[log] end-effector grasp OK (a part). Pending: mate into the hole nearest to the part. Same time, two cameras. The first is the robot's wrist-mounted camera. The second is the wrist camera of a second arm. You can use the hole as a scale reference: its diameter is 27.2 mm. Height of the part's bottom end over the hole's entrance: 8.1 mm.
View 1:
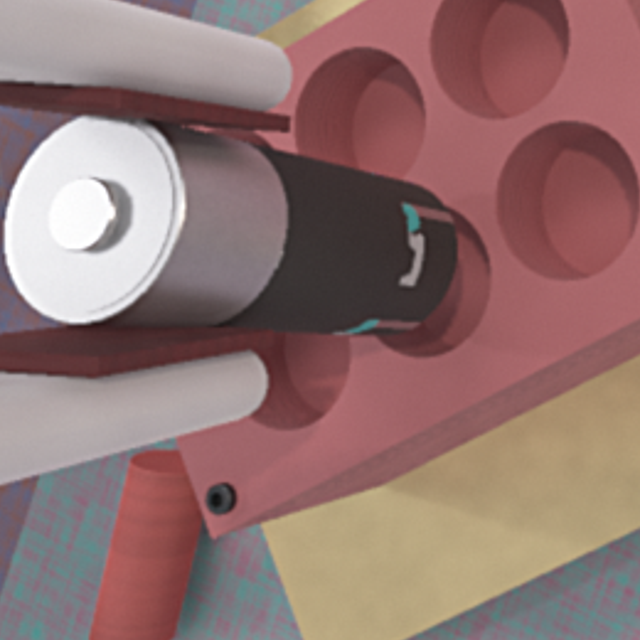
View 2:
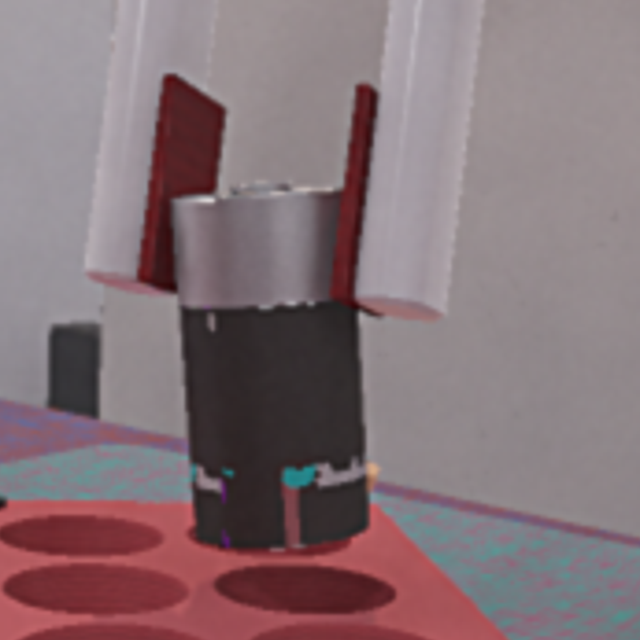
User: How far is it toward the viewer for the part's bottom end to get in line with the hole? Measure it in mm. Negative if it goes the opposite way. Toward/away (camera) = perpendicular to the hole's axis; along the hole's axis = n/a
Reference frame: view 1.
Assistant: 0
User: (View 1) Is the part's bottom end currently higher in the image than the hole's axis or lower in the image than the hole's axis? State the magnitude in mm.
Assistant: Higher, 4 mm
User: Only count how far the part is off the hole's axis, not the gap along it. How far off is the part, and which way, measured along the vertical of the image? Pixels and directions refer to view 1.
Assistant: 4 mm toward the top
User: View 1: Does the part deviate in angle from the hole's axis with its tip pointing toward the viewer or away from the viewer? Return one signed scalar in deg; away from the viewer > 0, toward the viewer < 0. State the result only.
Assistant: 0.7
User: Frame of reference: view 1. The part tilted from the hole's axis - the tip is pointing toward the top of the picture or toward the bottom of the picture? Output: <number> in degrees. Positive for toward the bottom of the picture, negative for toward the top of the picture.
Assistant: 6.8
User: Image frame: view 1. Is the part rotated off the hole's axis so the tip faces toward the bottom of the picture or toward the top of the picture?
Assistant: Down
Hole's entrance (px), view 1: (422, 279)
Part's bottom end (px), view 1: (390, 257)
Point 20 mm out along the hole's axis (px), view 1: (331, 284)
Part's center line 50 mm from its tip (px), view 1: (90, 215)
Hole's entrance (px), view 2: (304, 588)
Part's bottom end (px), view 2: (282, 531)
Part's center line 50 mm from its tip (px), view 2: (261, 192)
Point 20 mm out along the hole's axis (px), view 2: (312, 456)
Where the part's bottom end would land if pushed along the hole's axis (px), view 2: (279, 584)
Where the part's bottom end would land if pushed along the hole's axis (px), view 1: (424, 257)
